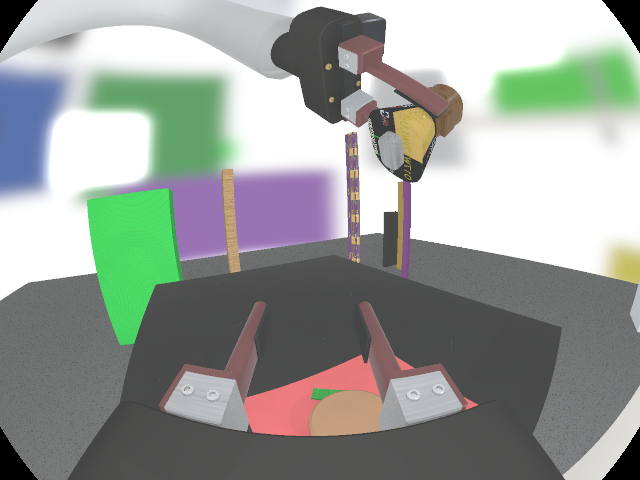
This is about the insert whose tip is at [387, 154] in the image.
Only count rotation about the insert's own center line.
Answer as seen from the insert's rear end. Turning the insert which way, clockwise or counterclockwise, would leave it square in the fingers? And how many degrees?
counterclockwise, 19°

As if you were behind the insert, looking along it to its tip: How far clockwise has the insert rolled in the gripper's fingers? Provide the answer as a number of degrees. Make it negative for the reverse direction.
19
